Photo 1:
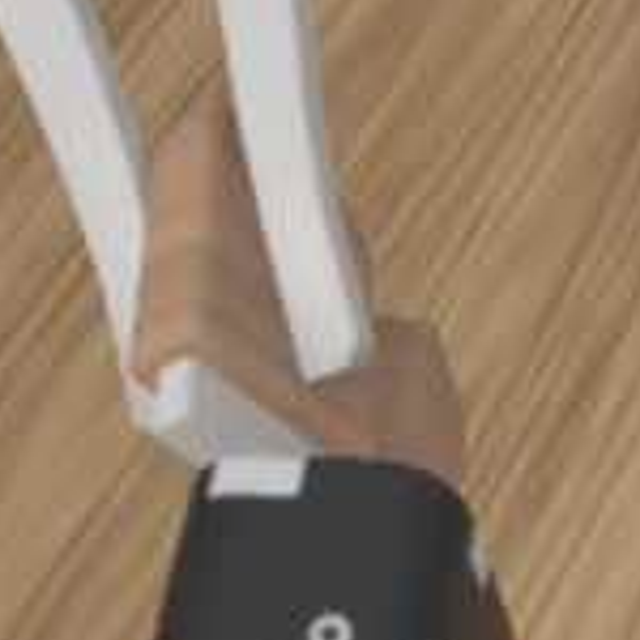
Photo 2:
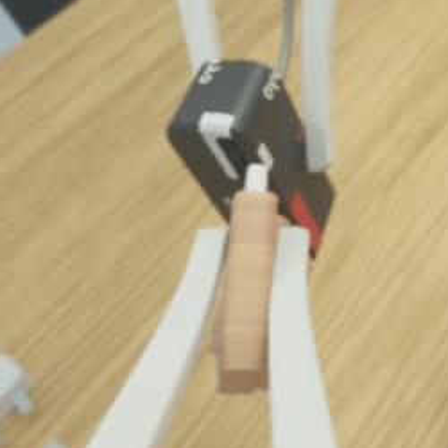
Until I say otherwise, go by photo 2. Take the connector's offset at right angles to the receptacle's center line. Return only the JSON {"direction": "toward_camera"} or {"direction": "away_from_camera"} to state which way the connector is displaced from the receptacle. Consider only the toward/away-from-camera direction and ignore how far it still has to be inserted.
{"direction": "toward_camera"}
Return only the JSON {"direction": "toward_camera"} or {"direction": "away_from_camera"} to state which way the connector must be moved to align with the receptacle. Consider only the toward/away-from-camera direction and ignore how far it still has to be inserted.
{"direction": "away_from_camera"}
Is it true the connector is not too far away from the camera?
Yes
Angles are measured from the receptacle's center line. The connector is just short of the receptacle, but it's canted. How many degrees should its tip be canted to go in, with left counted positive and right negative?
-17°
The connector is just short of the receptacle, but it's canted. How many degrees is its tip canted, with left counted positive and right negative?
+17°
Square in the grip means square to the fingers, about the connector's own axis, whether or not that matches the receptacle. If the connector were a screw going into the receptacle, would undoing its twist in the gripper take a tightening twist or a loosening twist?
It would take a loosening twist of 11 degrees.
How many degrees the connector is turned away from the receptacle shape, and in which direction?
28° clockwise
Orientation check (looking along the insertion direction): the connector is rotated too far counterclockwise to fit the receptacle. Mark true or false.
False
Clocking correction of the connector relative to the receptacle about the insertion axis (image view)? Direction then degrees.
CCW 28 deg
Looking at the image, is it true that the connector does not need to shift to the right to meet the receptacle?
Yes
